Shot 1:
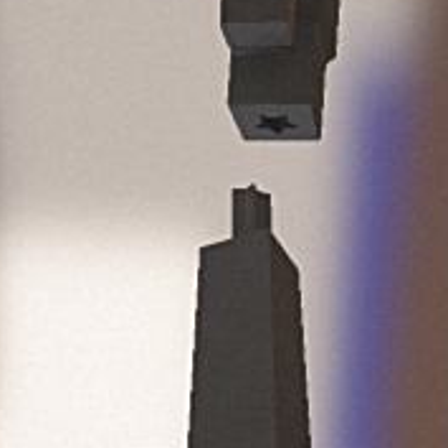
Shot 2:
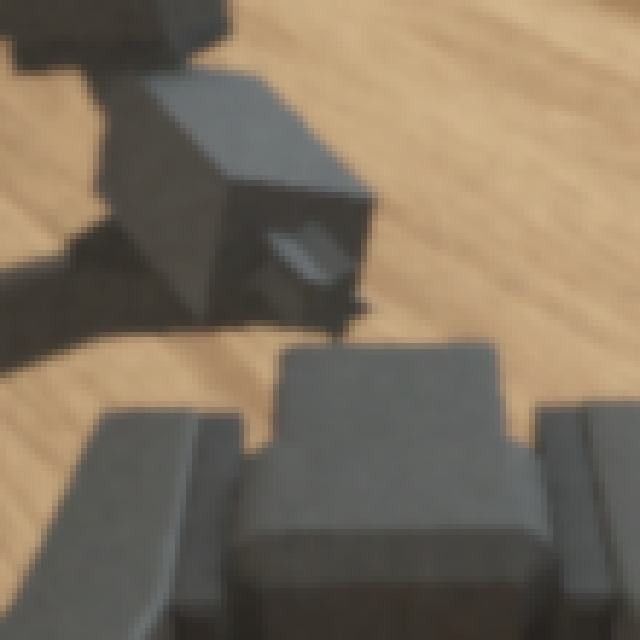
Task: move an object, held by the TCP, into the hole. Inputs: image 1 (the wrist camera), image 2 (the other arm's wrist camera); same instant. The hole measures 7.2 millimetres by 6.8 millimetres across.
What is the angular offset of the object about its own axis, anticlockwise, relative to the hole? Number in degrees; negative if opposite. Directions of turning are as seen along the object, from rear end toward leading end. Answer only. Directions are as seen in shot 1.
15

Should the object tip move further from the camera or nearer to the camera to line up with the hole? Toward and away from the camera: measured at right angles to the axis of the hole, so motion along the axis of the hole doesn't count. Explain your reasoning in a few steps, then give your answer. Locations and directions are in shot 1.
Shot 1: leading end at [250, 195], hole at [275, 124]
Shot 2: leading end at [333, 306], hole at [389, 432]
Let g be the gap along the axis, d the offset away from shot 1's camera, and s the offset to the right in shot 1
s ≈ -3.0 mm
In shot 1 it looks 9.9 mm out along the axis: 0.91 g + 0.41 d + 0.01 s = 9.9
In shot 2 it looks -3.5 mm across the axis (right is positive): 0.98 d + 0.2 s = -3.5
Solving: g = 12.2 mm, d = -3.0 mm
Final answer: further

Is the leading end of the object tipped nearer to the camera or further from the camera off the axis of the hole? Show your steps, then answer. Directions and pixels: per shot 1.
If it were straight, the object would be seen about 70° from end-on
It's seen about 52° from end-on
Its rear end leans 70 - 52 = 18° nearer to the camera, so its leading end points further from the camera
Final answer: further

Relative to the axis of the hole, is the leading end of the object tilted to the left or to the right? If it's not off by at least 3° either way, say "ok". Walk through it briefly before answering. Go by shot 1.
Leading end at [250, 195]
30 mm back along its center line: [251, 382]
If it were straight, that would be at [235, 400]
The difference has a component of 14.7 px to the right
At about 7.2 px/mm, that's 14.7 / 7.2 = 2.0 mm
Its rear end leans asin(2.0 / 30) = 4° that way, so its leading end points to the left
Final answer: left

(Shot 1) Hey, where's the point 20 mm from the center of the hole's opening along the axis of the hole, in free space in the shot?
[266, 256]

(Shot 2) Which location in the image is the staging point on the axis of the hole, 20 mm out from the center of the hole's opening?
[386, 285]

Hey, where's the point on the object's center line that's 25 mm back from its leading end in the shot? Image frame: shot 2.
[243, 207]

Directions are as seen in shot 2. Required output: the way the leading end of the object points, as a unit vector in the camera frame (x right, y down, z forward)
[0.31, 0.38, -0.87]

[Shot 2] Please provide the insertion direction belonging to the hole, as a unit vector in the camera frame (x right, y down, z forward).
[0.02, 0.52, -0.85]

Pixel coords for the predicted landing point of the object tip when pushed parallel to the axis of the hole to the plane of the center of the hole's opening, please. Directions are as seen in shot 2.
[330, 399]

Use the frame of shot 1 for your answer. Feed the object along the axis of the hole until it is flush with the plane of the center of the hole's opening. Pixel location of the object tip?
[255, 113]

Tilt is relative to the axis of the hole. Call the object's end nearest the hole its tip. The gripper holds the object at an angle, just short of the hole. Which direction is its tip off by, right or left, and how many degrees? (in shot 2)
Right, 17 degrees

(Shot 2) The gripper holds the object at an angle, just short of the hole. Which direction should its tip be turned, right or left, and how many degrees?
Left, 17 degrees
